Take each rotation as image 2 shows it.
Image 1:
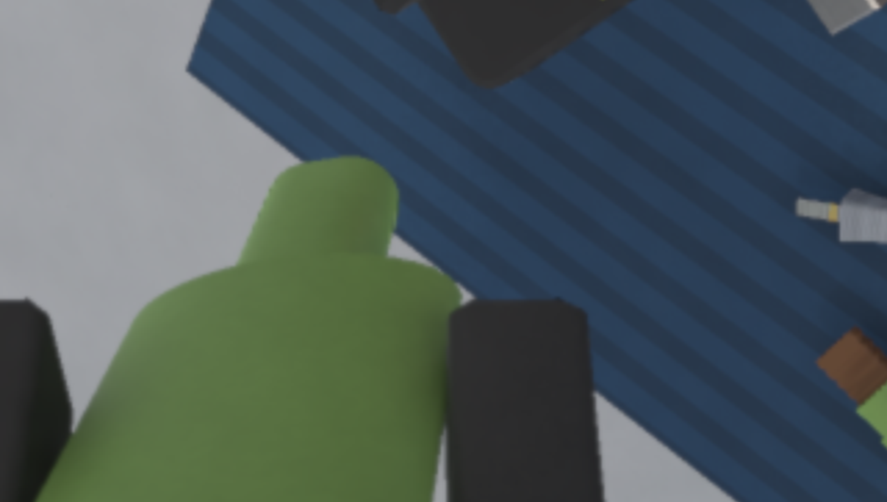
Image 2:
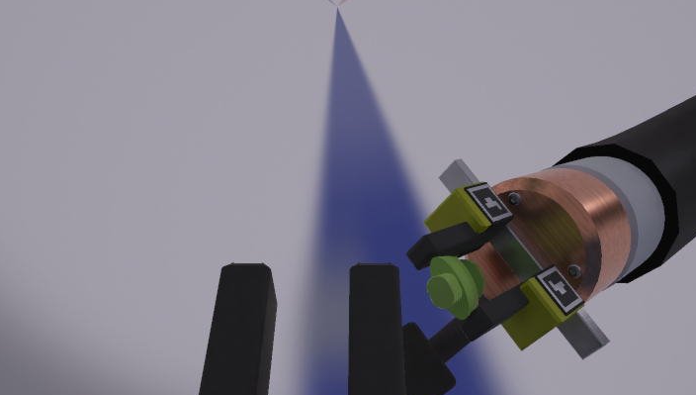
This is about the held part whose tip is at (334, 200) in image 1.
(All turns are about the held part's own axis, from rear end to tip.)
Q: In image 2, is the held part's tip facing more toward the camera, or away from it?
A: Toward
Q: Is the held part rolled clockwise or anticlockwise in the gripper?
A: Clockwise
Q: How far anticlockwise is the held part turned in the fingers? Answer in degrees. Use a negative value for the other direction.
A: -11
